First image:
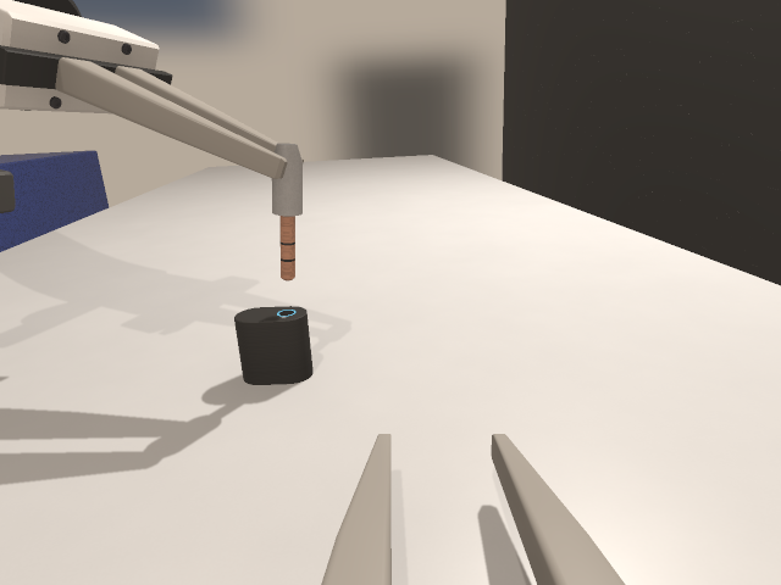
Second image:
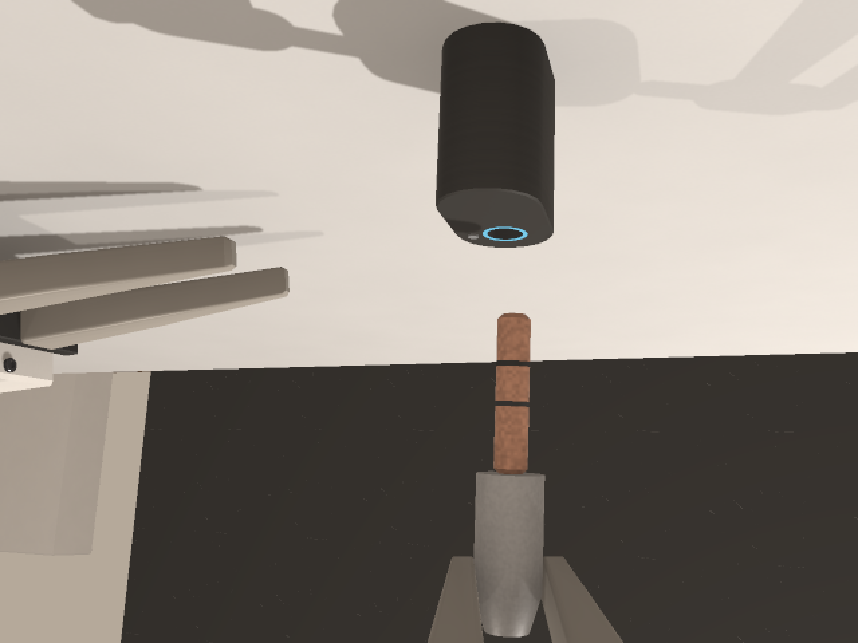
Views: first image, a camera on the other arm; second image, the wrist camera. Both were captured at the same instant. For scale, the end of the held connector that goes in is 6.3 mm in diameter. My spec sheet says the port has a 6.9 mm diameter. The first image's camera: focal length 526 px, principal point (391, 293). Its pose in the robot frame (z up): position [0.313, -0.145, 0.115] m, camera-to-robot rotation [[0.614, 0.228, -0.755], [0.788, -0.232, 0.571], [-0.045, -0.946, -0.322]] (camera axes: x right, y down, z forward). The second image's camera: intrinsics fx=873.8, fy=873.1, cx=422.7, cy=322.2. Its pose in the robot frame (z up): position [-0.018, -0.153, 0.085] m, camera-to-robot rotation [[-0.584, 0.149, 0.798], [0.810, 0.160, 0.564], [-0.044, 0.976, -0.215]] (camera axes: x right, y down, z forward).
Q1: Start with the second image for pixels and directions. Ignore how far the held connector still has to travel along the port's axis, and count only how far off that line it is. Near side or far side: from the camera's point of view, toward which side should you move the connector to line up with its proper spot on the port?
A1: Near side

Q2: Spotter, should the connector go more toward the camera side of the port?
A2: Yes

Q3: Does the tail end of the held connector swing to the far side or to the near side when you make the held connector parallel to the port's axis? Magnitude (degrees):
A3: 6 degrees to the near side

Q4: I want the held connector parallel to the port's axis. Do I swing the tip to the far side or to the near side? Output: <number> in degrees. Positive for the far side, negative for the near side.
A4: 6
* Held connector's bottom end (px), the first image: (287, 279)
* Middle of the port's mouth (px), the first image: (286, 313)
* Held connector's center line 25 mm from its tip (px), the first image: (287, 224)
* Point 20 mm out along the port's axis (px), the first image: (281, 270)
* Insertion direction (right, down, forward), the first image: [0.04, 0.95, 0.32]
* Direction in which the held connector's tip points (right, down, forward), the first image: [-0.06, 0.94, 0.34]
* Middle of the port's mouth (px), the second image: (504, 233)
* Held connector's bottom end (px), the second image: (514, 314)
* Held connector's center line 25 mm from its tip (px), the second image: (511, 446)
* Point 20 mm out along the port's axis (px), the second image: (502, 335)
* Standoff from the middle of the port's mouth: 15.5 mm
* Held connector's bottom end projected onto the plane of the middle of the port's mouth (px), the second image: (516, 236)
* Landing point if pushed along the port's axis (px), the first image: (291, 311)

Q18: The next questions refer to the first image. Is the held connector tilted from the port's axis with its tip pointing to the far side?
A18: Yes
